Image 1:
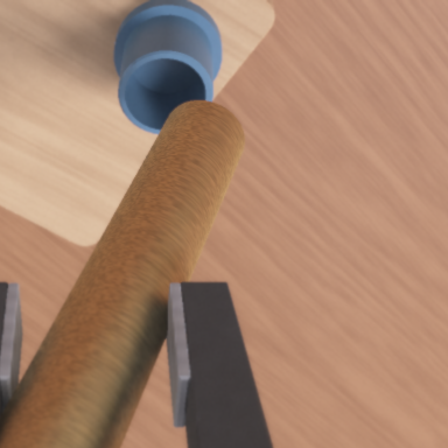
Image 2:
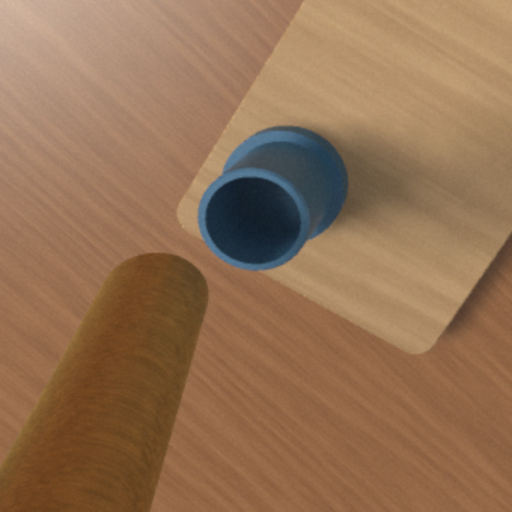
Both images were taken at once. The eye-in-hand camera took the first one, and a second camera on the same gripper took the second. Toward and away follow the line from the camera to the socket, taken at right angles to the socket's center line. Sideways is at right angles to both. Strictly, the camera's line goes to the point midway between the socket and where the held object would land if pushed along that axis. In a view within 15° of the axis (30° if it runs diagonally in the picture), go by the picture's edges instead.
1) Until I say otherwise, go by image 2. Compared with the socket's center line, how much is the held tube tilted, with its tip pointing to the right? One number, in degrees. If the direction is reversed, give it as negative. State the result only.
-11
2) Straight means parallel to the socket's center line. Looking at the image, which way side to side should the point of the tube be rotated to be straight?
Right
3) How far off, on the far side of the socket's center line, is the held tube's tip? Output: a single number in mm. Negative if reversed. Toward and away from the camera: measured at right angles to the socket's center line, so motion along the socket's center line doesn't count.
7.6
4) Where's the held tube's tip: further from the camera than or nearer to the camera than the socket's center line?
Further
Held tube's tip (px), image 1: [204, 137]
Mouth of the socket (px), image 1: [165, 95]
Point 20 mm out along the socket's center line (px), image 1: [161, 153]
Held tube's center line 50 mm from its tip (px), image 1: [108, 334]
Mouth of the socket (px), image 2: [253, 220]
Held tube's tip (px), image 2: [154, 298]
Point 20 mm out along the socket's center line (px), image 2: [204, 274]
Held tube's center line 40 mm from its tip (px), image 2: [77, 488]
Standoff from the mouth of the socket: 20.1 mm
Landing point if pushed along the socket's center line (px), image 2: [210, 241]
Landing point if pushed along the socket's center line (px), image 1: [203, 79]
